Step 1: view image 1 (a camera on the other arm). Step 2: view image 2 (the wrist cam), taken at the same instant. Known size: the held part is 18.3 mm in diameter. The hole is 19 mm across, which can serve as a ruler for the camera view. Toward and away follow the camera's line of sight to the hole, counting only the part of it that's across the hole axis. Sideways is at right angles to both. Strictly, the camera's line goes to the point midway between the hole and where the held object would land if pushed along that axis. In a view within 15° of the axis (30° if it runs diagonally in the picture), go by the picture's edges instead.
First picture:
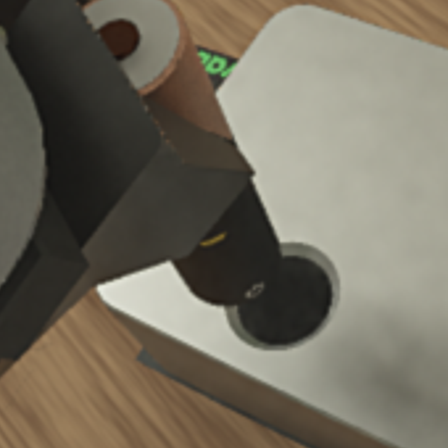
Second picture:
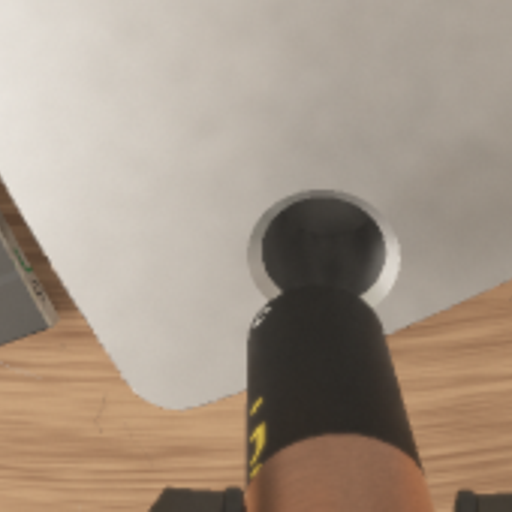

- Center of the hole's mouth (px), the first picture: (281,295)
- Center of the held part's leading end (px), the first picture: (230,259)
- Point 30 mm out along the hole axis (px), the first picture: (231,215)
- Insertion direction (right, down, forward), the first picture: [0.11, 0.46, 0.88]
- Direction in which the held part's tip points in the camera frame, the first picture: [0.01, 0.42, 0.91]
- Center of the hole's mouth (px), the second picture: (323,258)
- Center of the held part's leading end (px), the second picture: (316,343)
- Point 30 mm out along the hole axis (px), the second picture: (315,358)
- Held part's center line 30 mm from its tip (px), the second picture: (332,465)
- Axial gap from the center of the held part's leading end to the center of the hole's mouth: 19 mm
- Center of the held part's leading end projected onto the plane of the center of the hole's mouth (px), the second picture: (321,282)
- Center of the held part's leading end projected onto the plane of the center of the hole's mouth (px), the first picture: (262,306)
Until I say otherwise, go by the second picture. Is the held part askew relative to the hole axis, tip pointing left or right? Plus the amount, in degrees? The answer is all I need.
Left, 5°
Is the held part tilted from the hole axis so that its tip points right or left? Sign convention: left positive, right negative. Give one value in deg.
5
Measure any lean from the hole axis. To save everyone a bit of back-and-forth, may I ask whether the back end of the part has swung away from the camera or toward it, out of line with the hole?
Toward
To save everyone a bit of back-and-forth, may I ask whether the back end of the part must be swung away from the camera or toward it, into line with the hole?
Away
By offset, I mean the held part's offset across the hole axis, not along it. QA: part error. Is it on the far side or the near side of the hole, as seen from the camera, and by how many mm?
Far side, 4 mm
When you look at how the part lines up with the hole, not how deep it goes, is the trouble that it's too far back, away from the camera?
Yes
